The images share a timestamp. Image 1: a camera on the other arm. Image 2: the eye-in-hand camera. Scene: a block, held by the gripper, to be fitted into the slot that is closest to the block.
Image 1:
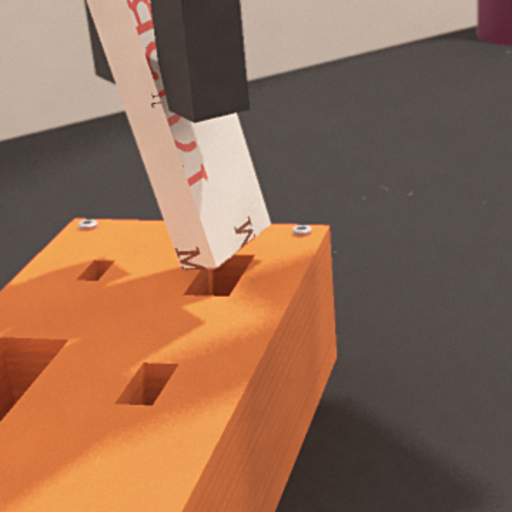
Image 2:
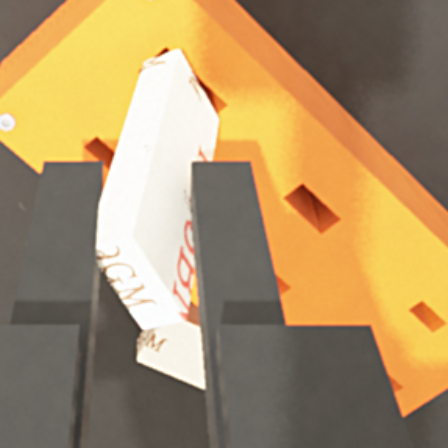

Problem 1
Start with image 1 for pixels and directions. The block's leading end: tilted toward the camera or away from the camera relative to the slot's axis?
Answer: Toward

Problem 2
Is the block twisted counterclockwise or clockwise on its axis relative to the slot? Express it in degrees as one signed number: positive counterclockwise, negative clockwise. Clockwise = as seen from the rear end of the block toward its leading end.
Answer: -18

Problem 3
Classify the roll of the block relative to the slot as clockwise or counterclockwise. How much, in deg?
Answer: Clockwise, 18 degrees

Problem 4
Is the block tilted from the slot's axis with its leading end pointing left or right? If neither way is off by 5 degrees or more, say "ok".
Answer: Right

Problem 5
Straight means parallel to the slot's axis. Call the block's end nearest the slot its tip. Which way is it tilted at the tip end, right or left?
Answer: right

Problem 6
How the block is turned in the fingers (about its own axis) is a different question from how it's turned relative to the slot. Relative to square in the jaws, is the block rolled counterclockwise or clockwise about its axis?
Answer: Counterclockwise

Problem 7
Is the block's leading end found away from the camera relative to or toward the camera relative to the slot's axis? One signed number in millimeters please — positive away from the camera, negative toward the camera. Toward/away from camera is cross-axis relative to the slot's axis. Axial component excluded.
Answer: +1.5

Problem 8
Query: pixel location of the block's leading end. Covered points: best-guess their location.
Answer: [227, 248]

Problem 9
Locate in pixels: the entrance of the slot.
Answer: [220, 274]

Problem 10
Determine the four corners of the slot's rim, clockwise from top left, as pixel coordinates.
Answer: [212, 253], [255, 254], [229, 296], [182, 295]

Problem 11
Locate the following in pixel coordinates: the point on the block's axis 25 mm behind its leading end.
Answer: [191, 138]

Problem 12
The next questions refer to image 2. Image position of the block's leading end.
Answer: [182, 89]

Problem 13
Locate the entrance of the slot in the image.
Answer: [183, 88]

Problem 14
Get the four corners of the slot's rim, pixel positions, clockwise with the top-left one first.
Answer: [137, 71], [165, 46], [228, 105], [199, 129]

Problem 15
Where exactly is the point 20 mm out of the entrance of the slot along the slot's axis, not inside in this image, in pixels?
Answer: [184, 128]

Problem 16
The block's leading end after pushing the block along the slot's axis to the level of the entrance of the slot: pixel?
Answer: [182, 79]

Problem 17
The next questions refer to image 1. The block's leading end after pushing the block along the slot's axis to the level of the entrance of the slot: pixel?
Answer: [230, 270]
